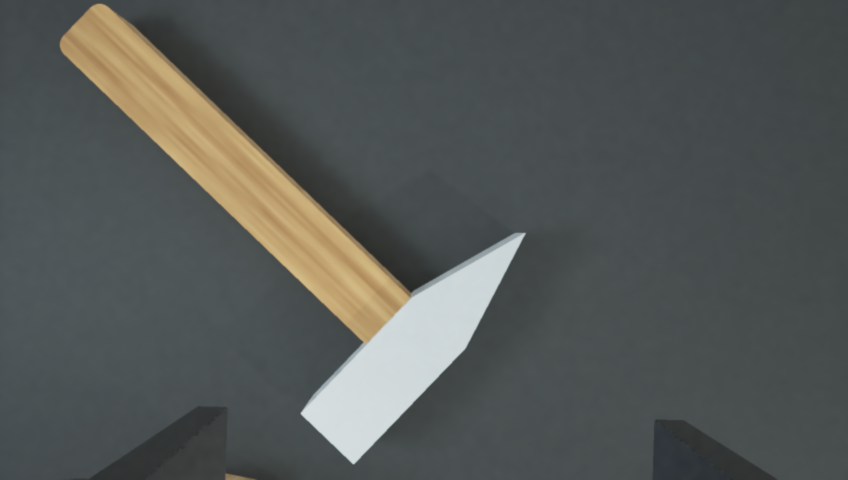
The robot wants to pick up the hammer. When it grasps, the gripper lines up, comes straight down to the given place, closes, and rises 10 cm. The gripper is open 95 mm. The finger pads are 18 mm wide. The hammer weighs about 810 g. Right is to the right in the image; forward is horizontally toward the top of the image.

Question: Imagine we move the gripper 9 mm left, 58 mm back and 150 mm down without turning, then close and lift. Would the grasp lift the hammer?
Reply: No.

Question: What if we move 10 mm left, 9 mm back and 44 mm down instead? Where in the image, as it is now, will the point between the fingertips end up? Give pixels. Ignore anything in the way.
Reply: (400, 431)

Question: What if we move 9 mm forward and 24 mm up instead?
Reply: (444, 450)

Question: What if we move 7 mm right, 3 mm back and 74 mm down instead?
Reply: (455, 386)
